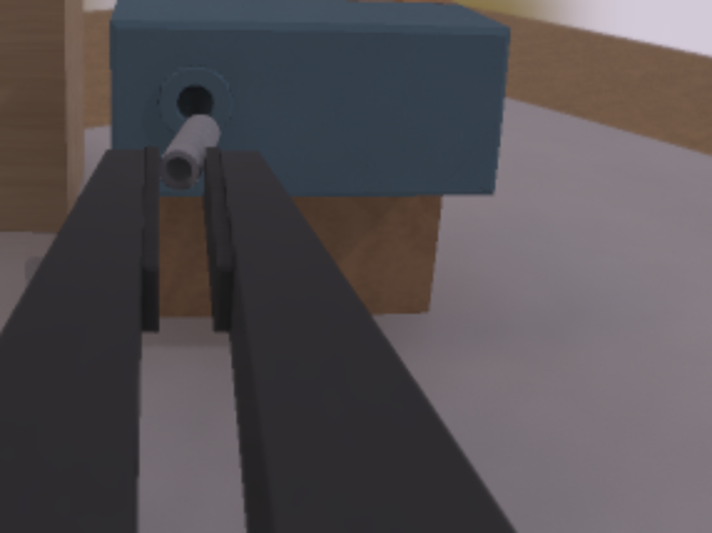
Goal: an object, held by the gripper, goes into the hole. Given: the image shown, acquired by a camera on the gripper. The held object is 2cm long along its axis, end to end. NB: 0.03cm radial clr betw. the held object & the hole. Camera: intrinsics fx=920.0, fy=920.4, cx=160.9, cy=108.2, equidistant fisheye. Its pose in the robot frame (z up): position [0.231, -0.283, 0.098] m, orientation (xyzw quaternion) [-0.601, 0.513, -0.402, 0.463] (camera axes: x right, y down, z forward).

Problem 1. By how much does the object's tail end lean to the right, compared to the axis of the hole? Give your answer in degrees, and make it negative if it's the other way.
-12
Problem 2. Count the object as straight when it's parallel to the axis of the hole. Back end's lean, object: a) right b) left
b
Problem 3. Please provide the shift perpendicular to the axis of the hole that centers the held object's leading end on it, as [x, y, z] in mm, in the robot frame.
[0.0, 0.1, -0.1]
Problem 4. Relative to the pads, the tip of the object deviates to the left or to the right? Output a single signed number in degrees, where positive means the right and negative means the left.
+12
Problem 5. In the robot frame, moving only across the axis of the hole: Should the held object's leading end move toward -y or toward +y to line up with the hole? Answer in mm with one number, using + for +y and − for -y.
+0.1
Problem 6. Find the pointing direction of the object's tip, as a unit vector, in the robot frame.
[1.00, -0.05, -0.01]
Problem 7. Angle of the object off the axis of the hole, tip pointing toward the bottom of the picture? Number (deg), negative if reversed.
0
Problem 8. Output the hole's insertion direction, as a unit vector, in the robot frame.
[0.99, 0.15, 0.00]
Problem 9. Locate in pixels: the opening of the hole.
(195, 104)
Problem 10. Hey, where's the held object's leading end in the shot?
(201, 132)
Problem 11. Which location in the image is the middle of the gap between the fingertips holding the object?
(181, 175)
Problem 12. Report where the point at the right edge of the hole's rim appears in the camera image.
(213, 103)
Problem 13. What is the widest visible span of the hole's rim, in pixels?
37
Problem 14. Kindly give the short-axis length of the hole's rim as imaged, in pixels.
35
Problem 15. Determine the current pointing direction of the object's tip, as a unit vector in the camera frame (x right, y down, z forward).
[0.20, -0.24, 0.95]
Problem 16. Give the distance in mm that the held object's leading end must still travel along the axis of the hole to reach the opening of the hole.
Hard to tell when looking along the axis: probably 12 to 30 mm. A side view would settle it.
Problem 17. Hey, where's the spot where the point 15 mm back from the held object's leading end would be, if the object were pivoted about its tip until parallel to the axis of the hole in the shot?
(205, 161)
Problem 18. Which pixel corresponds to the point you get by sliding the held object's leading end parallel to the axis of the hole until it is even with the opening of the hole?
(196, 103)
